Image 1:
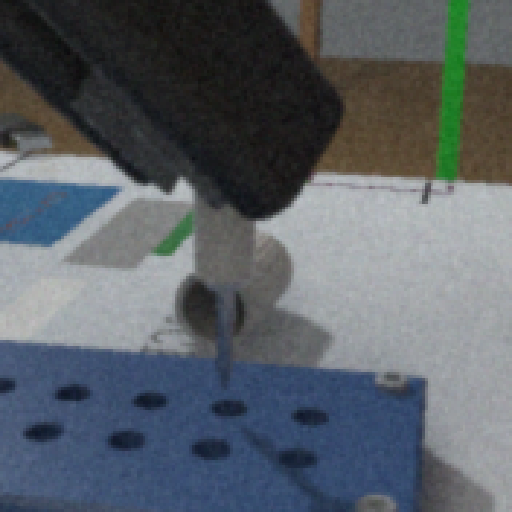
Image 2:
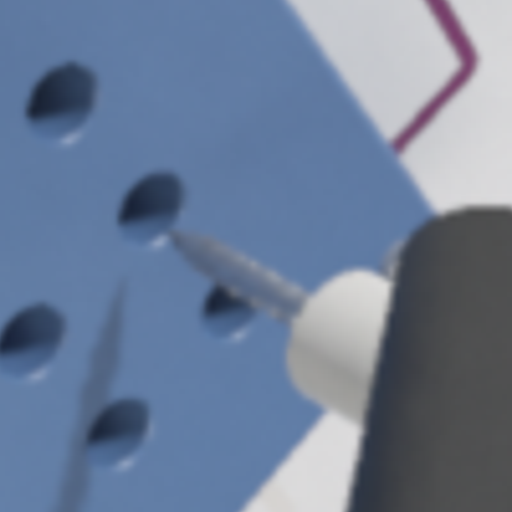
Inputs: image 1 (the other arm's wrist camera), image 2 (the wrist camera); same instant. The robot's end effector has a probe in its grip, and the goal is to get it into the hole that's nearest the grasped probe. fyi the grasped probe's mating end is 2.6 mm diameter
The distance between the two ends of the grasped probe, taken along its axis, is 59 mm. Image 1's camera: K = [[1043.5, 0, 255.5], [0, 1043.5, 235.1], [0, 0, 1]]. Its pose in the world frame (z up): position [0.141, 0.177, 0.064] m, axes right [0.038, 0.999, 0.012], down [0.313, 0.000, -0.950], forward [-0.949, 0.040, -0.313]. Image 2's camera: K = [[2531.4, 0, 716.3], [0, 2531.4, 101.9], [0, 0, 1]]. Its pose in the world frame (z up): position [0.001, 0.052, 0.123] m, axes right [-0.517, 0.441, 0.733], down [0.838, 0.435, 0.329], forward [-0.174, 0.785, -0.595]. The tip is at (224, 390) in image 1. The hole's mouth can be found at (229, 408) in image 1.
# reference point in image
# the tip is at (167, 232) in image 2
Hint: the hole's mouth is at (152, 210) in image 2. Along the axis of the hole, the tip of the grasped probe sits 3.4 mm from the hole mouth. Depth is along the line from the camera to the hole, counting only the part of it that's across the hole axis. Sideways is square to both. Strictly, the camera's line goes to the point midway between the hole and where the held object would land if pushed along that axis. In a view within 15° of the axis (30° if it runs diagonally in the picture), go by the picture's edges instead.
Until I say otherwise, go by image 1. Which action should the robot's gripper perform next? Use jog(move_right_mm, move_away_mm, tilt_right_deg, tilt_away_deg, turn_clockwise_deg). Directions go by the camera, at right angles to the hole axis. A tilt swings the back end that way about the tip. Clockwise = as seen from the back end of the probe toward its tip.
jog(0.8, 0.8, 0, 0, 0)
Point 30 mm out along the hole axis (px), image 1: (230, 221)
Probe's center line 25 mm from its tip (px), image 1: (225, 234)
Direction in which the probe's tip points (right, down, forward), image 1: [-0.01, 0.95, 0.31]
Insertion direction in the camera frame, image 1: [-0.01, 0.95, 0.31]
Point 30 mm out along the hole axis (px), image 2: (431, 374)
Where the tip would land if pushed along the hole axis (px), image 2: (139, 215)
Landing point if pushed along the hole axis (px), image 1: (224, 410)
